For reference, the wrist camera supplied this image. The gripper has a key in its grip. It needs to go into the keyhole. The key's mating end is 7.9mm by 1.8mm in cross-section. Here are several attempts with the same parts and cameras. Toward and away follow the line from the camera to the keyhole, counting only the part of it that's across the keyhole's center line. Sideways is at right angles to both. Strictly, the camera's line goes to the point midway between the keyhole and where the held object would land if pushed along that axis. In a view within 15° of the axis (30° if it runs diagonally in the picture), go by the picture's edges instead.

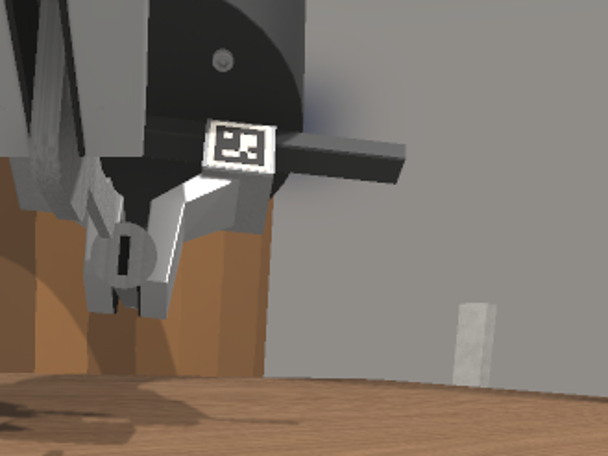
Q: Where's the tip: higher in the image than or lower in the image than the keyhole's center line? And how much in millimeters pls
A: 0.2 mm lower
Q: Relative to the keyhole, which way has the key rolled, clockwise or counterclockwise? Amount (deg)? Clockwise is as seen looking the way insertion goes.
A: 0°
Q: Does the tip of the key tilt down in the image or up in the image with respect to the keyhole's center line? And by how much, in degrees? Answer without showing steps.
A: 0°
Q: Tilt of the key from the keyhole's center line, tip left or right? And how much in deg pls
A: 0°
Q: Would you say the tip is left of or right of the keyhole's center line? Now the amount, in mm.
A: 0.1 mm right
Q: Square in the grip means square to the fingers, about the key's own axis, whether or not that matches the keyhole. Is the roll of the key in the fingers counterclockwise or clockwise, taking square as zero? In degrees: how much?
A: 6° clockwise
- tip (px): (109, 219)
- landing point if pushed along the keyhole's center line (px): (124, 256)

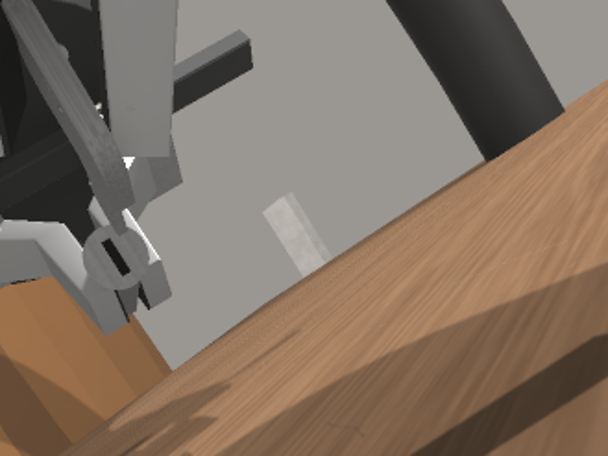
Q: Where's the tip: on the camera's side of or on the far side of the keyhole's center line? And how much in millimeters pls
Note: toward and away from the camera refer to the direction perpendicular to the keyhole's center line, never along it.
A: 1.3 mm to the camera's side
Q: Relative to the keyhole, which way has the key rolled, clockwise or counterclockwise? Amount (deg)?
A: 1° clockwise
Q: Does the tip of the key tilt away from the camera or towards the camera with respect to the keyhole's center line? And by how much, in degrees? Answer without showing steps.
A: 4° away
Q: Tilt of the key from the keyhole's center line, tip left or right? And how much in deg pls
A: 6° right
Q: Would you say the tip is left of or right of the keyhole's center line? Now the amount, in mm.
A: 0.4 mm left
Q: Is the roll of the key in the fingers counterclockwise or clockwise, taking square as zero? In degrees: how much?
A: 30° counterclockwise
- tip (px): (113, 218)
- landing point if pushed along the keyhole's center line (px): (114, 263)

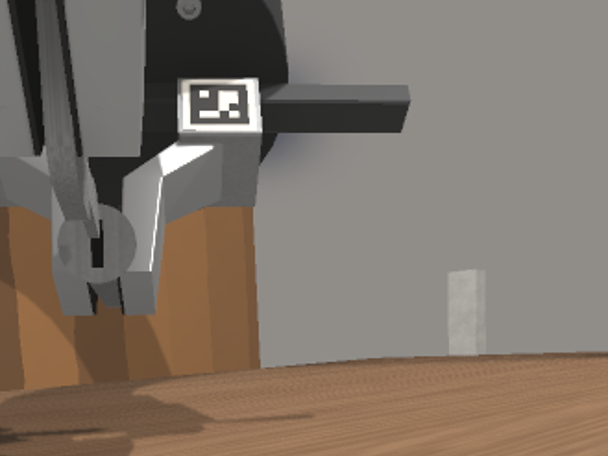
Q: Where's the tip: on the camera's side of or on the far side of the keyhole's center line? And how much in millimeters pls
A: 3.2 mm to the far side
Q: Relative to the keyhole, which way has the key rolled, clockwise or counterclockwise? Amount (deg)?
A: 3° counterclockwise
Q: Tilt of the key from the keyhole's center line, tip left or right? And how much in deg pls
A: 3° left
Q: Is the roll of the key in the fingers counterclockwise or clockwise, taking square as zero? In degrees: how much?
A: 3° counterclockwise
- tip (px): (93, 219)
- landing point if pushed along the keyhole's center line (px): (95, 223)

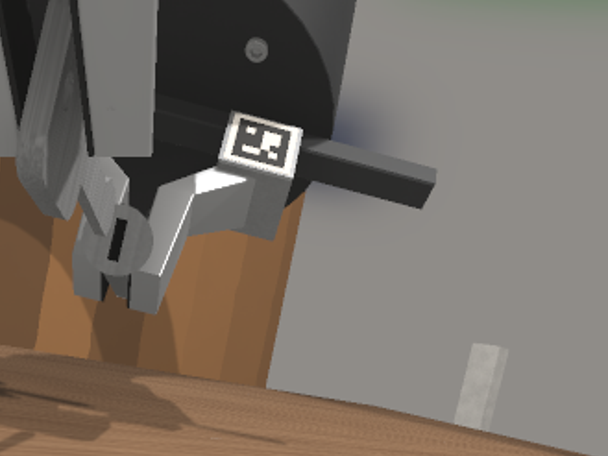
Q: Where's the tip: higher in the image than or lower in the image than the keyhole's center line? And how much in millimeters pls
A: 0.0 mm
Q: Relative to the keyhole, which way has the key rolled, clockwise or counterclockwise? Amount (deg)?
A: 0°
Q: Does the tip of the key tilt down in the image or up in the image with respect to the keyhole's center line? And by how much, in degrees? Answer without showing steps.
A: 0°
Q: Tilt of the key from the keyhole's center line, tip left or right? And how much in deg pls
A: 0°
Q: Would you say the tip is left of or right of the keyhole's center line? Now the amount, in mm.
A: 0.2 mm left
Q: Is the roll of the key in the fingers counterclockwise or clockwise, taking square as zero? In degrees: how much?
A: 14° clockwise
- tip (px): (107, 217)
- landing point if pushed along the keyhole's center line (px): (116, 240)

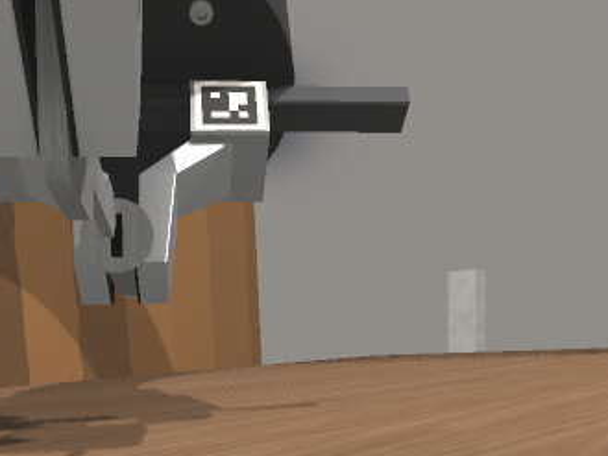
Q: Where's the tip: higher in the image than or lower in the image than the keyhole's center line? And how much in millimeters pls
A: 0.0 mm
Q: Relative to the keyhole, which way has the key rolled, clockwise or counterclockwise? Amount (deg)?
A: 0°
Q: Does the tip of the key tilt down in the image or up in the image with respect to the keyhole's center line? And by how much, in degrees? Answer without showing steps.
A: 0°
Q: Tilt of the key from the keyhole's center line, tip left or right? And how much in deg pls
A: 0°
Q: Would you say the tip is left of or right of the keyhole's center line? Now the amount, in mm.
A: 0.0 mm
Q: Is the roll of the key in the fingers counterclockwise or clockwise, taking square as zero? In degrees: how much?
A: 0°
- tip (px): (109, 218)
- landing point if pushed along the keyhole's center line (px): (116, 235)

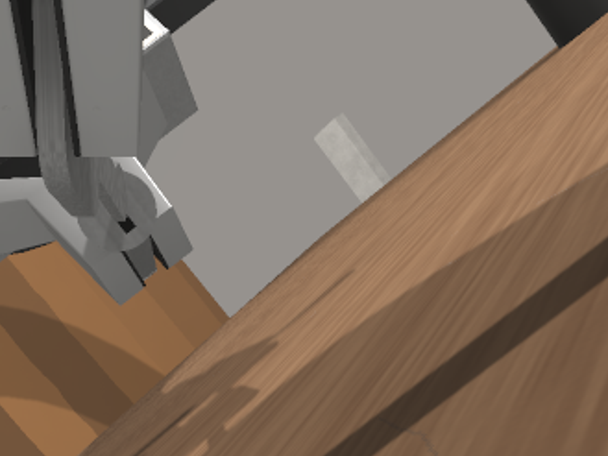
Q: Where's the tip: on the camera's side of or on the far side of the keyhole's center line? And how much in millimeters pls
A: 1.2 mm to the far side
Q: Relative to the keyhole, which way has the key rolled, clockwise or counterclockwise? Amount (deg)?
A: 37° clockwise
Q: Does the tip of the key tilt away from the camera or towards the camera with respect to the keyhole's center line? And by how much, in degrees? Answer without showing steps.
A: 2° away
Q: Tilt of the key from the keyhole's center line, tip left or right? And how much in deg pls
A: 3° right
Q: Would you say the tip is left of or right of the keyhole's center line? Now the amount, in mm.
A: 1.4 mm right
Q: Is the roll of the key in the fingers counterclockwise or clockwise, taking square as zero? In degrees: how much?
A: 0°
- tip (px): (121, 201)
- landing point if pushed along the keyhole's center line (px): (122, 202)

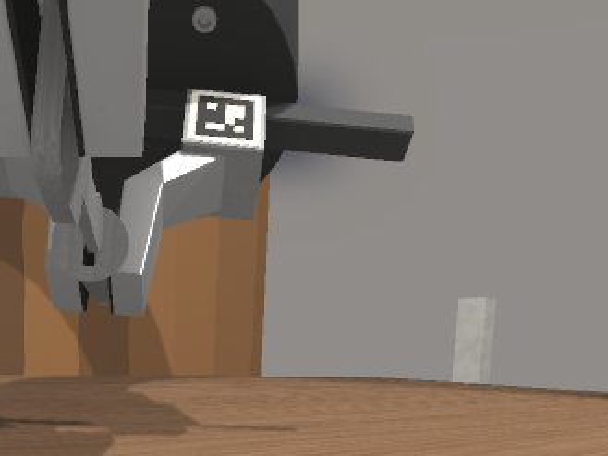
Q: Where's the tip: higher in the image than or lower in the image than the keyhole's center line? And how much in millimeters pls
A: 0.0 mm
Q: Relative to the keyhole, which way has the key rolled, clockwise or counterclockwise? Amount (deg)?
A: 0°
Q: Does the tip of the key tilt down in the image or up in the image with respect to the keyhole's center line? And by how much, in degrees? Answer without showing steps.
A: 4° down
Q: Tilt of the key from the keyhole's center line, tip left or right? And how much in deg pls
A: 2° left
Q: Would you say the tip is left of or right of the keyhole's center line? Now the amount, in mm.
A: 2.0 mm right
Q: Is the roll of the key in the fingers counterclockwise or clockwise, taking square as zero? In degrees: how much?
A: 6° clockwise
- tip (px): (97, 234)
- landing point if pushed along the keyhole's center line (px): (101, 243)
